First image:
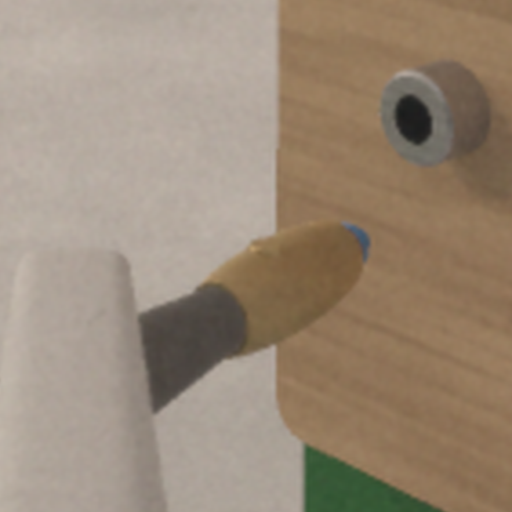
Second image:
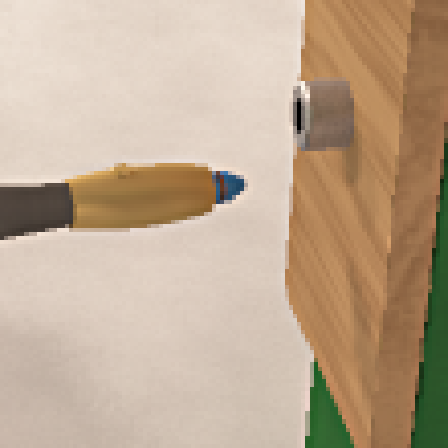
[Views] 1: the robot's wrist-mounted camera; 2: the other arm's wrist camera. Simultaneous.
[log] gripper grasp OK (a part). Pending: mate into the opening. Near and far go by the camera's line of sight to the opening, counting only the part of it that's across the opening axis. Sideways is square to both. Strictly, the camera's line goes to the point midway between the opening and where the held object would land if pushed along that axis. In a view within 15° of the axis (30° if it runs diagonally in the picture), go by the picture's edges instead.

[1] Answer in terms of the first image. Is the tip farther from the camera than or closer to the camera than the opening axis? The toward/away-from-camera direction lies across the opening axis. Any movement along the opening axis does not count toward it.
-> Farther

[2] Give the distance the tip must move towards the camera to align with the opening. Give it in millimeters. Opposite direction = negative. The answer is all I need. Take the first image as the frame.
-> 5

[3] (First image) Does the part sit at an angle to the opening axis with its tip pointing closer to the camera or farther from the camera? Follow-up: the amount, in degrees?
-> Farther, 10 deg

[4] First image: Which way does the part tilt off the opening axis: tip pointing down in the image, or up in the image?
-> Up

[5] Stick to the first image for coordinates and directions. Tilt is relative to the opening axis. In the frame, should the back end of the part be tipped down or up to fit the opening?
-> up
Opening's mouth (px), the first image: (413, 119)
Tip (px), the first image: (361, 239)
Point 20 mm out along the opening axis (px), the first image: (266, 168)
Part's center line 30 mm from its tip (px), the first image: (171, 347)
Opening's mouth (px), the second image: (299, 115)
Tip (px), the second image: (243, 184)
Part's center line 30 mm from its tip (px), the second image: (15, 210)
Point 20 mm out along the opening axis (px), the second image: (142, 121)
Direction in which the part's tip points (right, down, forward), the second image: [0.92, -0.10, 0.38]
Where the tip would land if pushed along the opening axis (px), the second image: (292, 182)
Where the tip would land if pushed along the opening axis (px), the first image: (407, 221)

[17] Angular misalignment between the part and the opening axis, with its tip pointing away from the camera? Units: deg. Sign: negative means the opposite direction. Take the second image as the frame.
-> 10

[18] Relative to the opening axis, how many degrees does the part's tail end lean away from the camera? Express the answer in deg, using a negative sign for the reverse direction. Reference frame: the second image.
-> -10
